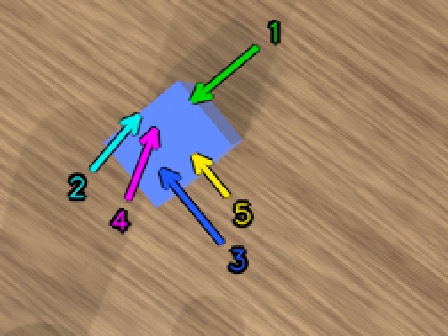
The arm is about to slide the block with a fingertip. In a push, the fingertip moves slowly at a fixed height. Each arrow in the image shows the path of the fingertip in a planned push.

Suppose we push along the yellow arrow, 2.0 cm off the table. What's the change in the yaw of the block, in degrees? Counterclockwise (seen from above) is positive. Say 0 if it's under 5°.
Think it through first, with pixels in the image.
The push goes from [227, 195] to [195, 156].
In the image, it goes mostly up.
The center of mass is at [178, 141].
The push's line passes through the center of mass.
Pushing up, through the center of mass, slides it with almost no turn.
Answer: 0
